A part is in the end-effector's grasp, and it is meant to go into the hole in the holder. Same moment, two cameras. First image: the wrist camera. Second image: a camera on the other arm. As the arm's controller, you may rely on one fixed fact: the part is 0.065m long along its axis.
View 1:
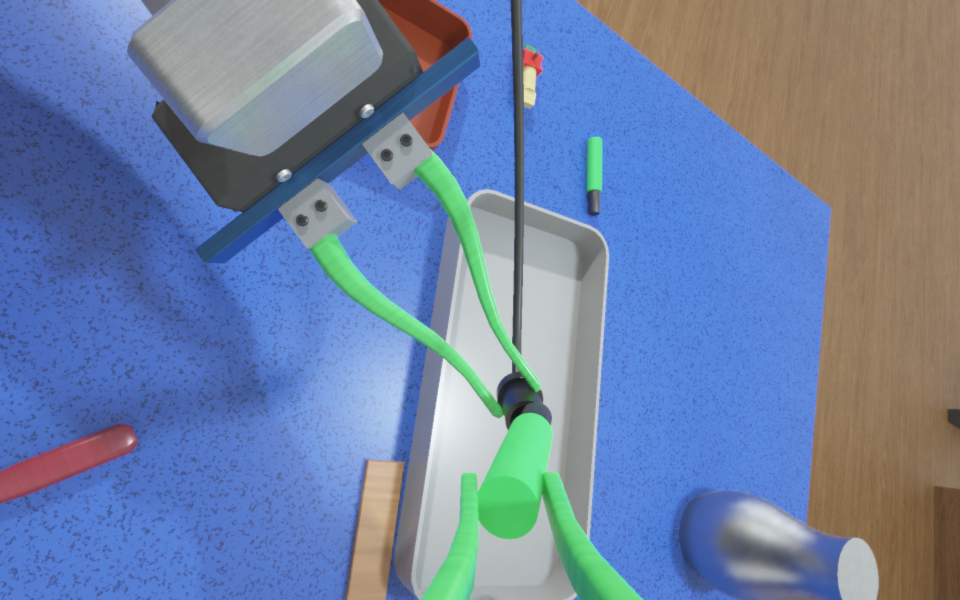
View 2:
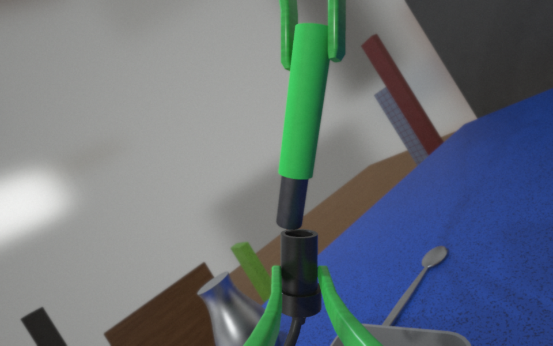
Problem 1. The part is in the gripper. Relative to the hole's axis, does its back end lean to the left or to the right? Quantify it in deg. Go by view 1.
left, 10°

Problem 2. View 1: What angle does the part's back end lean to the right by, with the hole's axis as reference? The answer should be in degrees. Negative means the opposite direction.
-10
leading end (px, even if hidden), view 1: [536, 416]
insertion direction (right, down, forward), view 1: [-0.02, -0.14, 0.99]
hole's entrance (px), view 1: [526, 420]

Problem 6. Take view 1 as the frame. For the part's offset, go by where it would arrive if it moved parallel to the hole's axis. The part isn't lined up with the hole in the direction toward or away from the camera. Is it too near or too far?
Too near

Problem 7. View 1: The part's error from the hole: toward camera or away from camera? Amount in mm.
Toward camera, 1.7 mm.
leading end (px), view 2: [288, 224]
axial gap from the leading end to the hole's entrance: 0.0035 m
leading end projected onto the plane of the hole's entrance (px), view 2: [288, 233]

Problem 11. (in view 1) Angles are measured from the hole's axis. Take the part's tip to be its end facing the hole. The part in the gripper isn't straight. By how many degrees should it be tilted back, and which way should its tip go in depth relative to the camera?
10°, tip toward the camera

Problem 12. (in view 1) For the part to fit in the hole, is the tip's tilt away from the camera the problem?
Yes
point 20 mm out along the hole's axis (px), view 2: [299, 178]

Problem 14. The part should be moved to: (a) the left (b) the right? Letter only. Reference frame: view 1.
a

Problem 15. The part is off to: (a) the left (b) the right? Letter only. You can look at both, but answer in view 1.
b
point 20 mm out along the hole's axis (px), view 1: [534, 448]
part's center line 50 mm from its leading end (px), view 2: [308, 79]
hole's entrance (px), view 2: [299, 233]
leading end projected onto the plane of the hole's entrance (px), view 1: [535, 412]

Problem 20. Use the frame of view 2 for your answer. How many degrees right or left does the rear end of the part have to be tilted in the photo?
7° left.
